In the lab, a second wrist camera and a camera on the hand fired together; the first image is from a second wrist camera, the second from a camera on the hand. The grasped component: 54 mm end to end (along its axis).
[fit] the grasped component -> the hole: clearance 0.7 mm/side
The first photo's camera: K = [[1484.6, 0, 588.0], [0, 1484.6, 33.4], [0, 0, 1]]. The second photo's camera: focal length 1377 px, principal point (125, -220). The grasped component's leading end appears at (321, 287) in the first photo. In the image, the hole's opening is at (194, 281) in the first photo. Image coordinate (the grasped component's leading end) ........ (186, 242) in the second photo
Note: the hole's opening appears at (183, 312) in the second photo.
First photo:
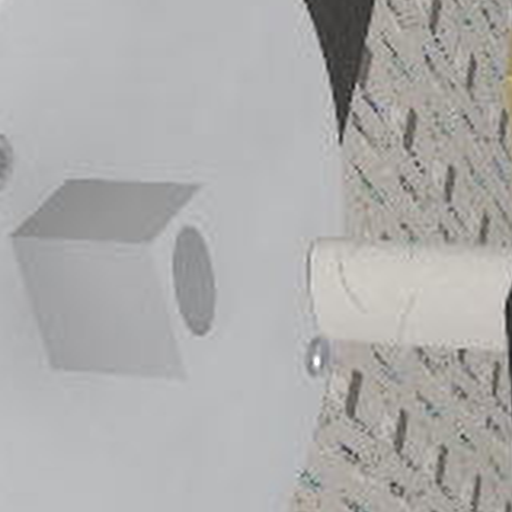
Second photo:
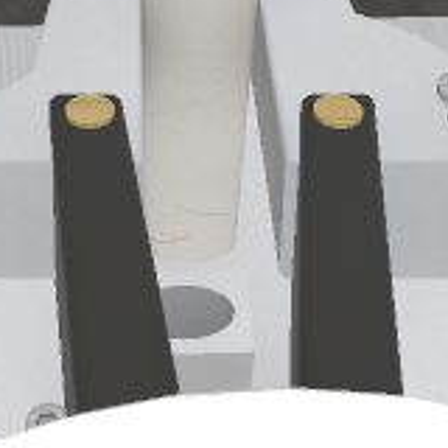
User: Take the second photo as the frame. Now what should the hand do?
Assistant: Twist the grasped component 2.1° counterclockwise, as seen from its rear end. Then push it straight in.
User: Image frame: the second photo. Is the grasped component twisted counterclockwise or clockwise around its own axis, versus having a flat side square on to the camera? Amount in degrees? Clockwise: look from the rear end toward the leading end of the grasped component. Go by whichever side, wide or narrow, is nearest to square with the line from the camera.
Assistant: 4.7° counterclockwise
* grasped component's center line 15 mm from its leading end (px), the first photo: (447, 295)
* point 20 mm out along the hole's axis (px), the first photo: (356, 291)
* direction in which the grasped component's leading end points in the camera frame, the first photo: [-0.97, -0.01, 0.26]
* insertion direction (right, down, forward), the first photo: [-0.97, -0.01, 0.26]
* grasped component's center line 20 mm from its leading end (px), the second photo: (191, 144)
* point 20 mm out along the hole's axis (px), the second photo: (187, 223)
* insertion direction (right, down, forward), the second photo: [-0.01, 0.80, 0.60]
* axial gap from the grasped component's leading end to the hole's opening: 15.6 mm
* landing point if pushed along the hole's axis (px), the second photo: (182, 310)
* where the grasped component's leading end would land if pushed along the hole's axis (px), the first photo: (195, 280)
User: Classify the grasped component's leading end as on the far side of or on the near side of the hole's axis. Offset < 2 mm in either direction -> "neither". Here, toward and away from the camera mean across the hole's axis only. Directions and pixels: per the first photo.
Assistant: neither
